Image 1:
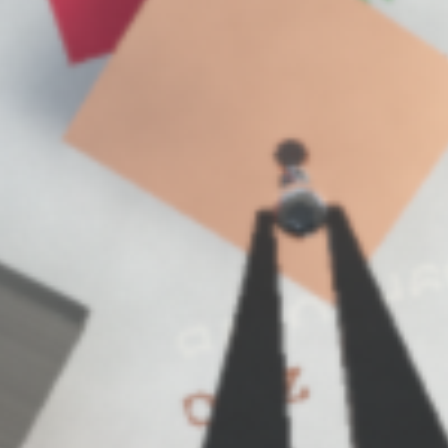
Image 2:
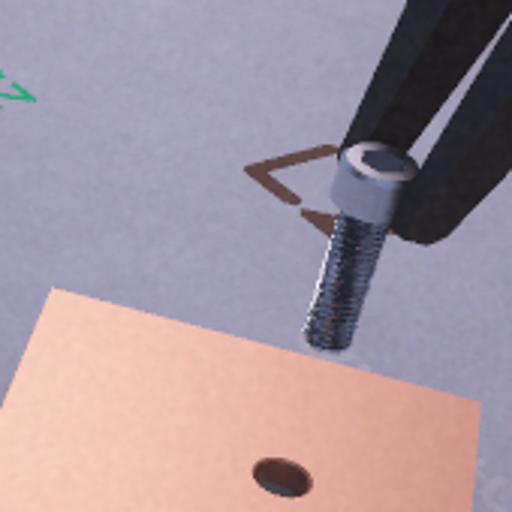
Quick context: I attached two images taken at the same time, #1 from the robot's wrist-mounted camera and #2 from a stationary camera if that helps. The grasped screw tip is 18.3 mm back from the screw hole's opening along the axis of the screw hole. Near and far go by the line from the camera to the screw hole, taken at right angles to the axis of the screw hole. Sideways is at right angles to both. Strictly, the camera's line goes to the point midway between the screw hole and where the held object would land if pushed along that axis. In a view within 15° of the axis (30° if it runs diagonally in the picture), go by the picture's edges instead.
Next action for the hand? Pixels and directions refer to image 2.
It's lined up and straight, so push it straight in.
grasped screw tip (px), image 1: [294, 180]
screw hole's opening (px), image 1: [290, 155]
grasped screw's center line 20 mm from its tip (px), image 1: [300, 213]
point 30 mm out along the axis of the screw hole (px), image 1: [297, 198]
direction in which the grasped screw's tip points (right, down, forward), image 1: [0.06, -0.33, 0.94]
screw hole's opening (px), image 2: [282, 477]
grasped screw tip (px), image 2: [326, 339]
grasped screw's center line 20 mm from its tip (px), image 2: [380, 171]
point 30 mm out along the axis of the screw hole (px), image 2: [356, 243]
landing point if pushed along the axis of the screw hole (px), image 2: [282, 477]
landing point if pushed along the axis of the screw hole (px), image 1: [290, 155]
